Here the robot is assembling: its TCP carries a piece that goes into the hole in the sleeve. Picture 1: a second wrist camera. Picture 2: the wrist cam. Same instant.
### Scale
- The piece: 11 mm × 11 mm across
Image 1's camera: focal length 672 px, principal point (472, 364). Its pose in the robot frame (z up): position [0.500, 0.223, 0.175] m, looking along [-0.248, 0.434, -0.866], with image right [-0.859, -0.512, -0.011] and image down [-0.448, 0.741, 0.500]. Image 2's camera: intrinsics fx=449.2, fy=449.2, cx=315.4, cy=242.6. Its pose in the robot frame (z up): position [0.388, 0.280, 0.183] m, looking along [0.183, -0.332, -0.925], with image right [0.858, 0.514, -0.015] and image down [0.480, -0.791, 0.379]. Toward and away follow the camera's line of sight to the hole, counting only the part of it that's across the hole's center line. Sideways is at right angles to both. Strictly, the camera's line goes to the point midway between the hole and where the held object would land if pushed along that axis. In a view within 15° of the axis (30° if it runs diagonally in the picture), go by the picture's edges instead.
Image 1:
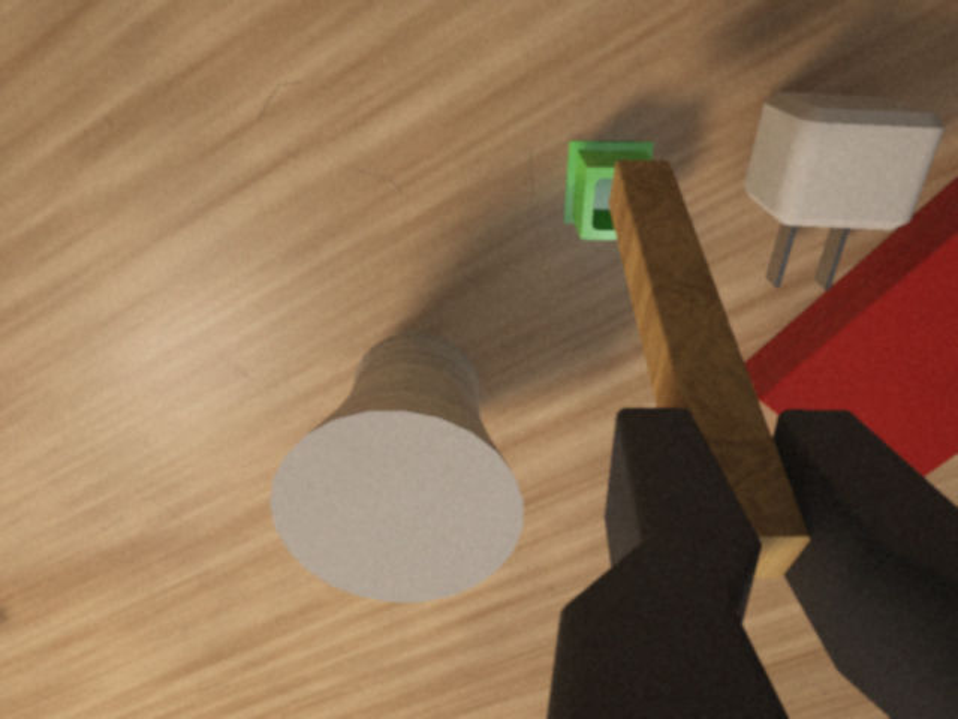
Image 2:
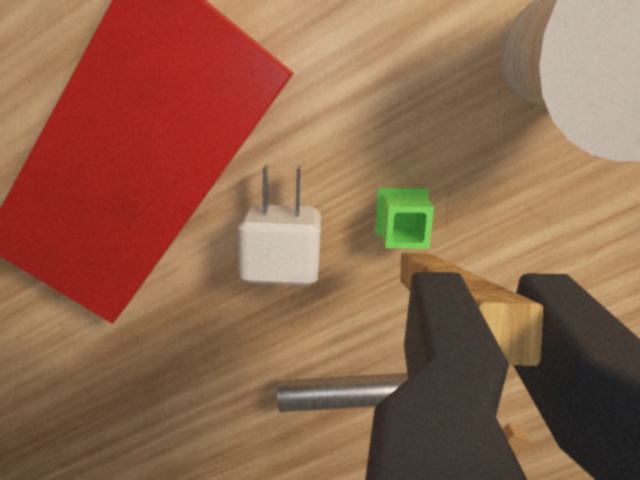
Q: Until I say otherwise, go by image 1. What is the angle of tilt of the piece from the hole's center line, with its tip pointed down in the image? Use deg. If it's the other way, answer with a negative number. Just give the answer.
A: -17
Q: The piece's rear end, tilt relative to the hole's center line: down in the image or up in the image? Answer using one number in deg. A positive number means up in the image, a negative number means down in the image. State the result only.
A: -17
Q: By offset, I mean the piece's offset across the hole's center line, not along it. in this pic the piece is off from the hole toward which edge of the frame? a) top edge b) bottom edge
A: a
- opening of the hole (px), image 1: (620, 204)
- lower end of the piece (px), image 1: (638, 184)
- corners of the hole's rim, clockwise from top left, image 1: (596, 177), (650, 178), (643, 230), (590, 230)
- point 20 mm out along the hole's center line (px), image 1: (637, 233)
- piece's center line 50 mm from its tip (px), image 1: (691, 361)
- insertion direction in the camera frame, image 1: [0.01, -0.50, 0.87]
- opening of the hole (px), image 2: (409, 227)
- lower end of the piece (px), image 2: (415, 268)
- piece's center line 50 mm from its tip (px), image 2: (455, 296)
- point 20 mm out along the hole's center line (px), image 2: (419, 248)
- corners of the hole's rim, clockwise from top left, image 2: (394, 212), (427, 212), (424, 243), (391, 242)
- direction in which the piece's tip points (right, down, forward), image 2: [0.02, -0.08, 1.00]
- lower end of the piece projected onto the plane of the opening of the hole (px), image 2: (407, 250)
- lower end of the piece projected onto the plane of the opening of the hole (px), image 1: (624, 164)
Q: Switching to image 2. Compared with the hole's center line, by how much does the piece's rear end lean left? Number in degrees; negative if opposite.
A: -7
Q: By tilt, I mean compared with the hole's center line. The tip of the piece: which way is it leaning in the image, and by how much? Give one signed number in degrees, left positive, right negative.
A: 7°
